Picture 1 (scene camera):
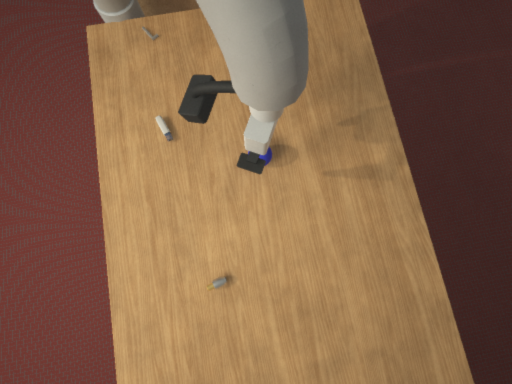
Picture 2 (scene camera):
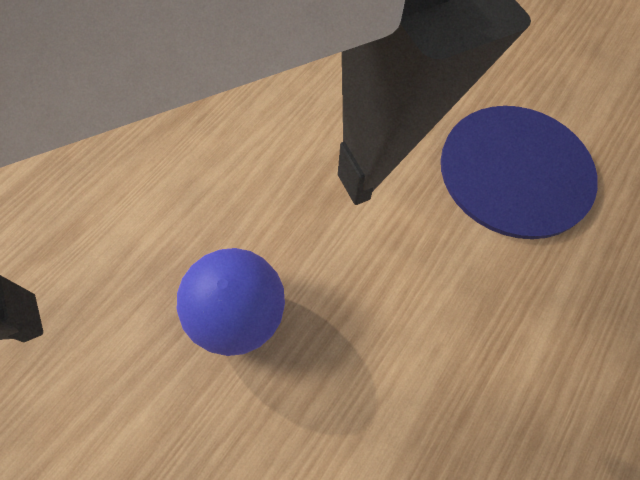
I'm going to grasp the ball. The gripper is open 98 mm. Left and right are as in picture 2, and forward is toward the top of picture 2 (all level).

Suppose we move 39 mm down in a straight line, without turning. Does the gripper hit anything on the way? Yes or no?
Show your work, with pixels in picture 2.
Path of the gripper's tip: (202, 247) to (224, 287)
Height above the table: 92 mm to 53 mm
Nothing is in the way.
Answer: No
